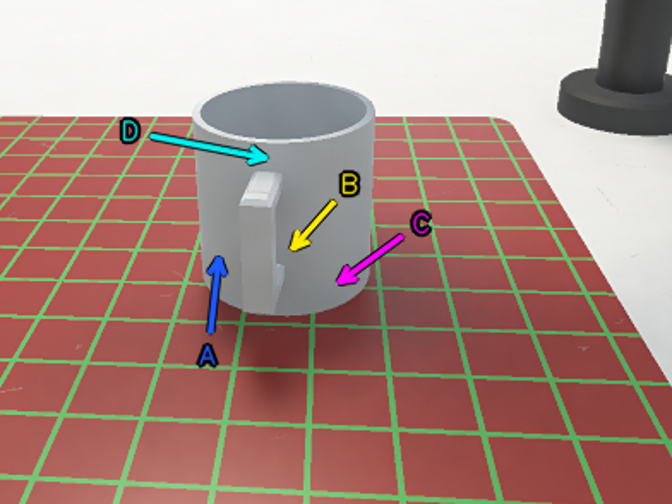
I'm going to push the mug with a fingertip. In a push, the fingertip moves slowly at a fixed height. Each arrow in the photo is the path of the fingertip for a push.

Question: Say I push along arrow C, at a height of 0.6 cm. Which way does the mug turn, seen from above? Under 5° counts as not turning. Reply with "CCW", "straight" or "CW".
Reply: CW

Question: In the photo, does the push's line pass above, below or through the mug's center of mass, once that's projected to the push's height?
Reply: Below it

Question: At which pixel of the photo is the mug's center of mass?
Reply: (282, 210)

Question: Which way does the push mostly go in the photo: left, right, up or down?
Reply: left

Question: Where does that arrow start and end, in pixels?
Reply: From (401, 237) to (340, 281)
